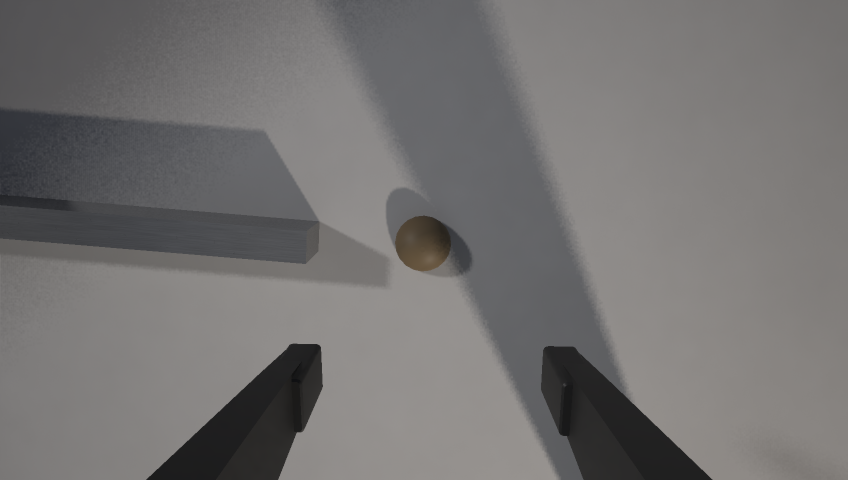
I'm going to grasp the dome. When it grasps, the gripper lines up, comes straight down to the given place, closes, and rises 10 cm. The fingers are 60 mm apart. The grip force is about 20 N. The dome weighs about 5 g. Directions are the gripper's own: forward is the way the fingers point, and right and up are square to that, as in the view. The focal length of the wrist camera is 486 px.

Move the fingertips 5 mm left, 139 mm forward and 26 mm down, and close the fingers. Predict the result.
The fingers miss it, and close on air.
